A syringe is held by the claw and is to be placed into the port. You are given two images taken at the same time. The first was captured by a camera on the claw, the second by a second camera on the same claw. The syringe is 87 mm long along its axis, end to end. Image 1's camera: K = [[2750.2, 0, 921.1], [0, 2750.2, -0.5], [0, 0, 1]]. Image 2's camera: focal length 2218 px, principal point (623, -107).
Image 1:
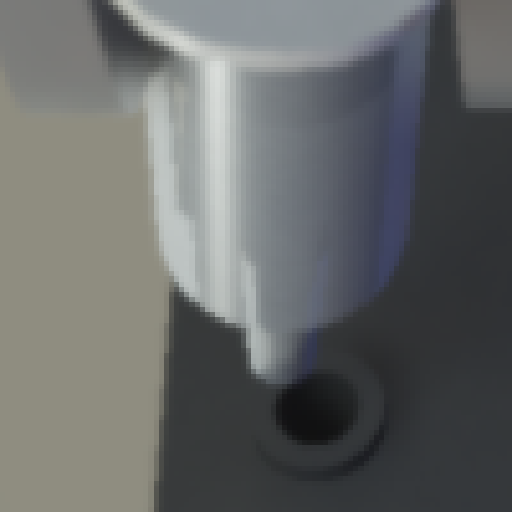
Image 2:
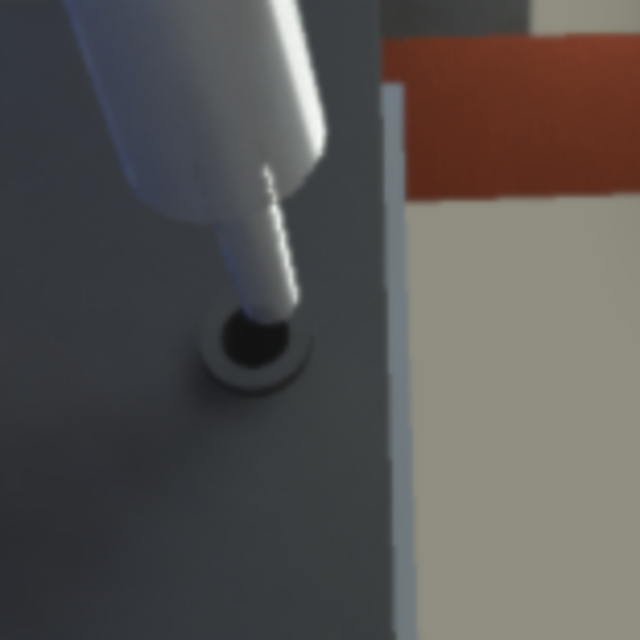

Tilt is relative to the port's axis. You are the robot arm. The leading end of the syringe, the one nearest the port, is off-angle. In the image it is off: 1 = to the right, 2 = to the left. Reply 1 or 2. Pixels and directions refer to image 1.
2

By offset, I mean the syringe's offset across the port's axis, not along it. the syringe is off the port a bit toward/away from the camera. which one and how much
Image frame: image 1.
away, 0.7 mm

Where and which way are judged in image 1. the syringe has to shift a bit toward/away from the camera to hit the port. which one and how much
toward, 0.7 mm

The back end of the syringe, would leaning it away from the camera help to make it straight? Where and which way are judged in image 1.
Yes

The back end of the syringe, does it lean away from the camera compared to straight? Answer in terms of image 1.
No

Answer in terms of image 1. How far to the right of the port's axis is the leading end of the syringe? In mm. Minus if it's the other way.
-1.5
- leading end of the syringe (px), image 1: (283, 354)
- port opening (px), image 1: (317, 407)
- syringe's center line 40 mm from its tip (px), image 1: (285, 85)
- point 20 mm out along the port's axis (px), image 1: (287, 265)
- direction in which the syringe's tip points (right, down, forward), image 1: [-0.20, 0.48, 0.86]
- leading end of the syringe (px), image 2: (270, 301)
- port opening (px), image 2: (254, 336)
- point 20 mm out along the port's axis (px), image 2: (241, 224)
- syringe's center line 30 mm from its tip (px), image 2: (204, 77)
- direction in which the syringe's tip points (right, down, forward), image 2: [0.03, 0.67, 0.75]
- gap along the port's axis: 7.3 mm
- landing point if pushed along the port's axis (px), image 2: (274, 339)
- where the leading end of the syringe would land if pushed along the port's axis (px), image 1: (294, 404)
